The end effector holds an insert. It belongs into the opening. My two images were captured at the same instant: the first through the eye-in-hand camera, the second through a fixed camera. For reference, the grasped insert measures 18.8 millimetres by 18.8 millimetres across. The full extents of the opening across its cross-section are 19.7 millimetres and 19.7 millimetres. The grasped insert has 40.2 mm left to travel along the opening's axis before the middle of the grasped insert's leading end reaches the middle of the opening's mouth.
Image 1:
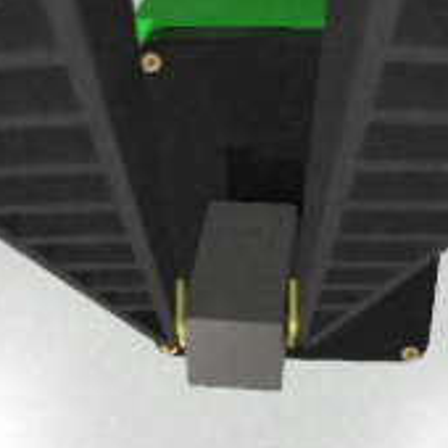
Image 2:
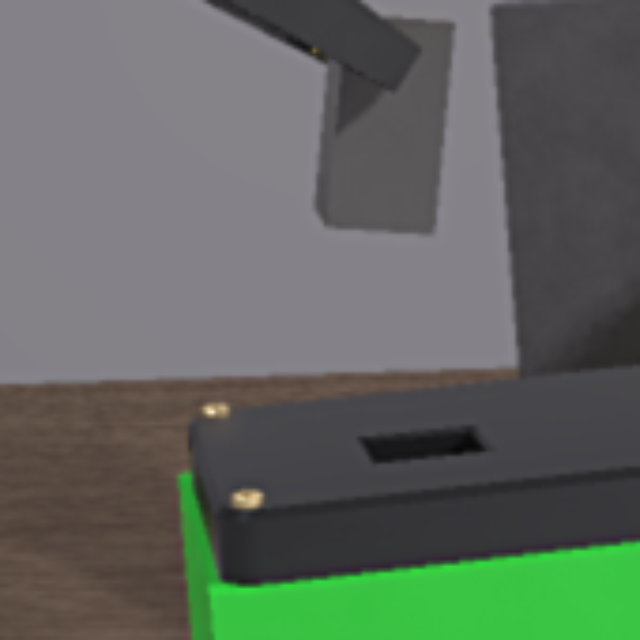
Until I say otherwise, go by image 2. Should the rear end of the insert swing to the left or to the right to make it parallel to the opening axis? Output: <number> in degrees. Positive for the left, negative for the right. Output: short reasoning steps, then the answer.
Tip at [373, 221]
30 mm back along its center line: [389, 51]
If it were straight, that would be at [359, 50]
The difference has a component of 29.8 px to the right
At about 5.75 px/mm, that's 29.8 / 5.75 = 5.2 mm
Its rear end leans asin(5.2 / 30) = 10° that way, so its tip points to the left
So: 10
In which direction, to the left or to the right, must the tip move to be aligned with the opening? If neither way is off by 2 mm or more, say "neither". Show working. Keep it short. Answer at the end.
Tip at [373, 221], opening at [425, 444]
Gap along the axis ≈ 40.2 mm
Pushed straight in, it lands at [391, 449]
Its miss has a component of 33.8 px to the left
Scale that way ≈ 5.7 px/mm
Offset = 33.8 / 5.7 = 5.9 mm
So: Right
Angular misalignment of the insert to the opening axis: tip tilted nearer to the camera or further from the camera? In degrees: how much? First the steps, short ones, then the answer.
If it were straight, the insert would be seen about 82° from end-on
It's seen about 80° from end-on
Its rear end leans 82 - 80 = 2° nearer to the camera, so its tip points further from the camera
So: Further, 2 degrees
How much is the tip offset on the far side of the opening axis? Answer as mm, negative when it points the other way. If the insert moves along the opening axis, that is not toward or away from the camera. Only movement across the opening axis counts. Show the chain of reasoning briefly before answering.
Image 2: tip at [373, 221], opening at [425, 444]
Image 1: tip at [253, 236], opening at [265, 183]
Let g be the gap along the axis, d the offset away from image 2's camera, and s the offset to the right in image 2
s ≈ -5.9 mm
In image 2 it looks 38.7 mm out along the axis: 0.97 g + 0.22 d = 38.7
In image 1 it looks -1.6 mm across the axis (right is positive): 1.0 d - 0.06 s = -1.6
Solving: g = 40.3 mm, d = -2.0 mm
So: -2.0
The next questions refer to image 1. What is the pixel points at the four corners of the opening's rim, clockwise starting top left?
[227, 148], [304, 150], [302, 217], [229, 215]
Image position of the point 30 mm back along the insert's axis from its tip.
[237, 331]
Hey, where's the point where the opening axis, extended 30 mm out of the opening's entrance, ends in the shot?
[261, 238]
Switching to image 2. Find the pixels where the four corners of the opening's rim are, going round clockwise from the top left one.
[362, 438], [470, 426], [490, 450], [377, 462]
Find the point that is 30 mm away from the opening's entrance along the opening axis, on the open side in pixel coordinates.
[411, 274]
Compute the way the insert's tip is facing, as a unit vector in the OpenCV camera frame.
[-0.09, 0.99, 0.07]
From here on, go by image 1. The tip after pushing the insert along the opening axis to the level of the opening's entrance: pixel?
[261, 162]
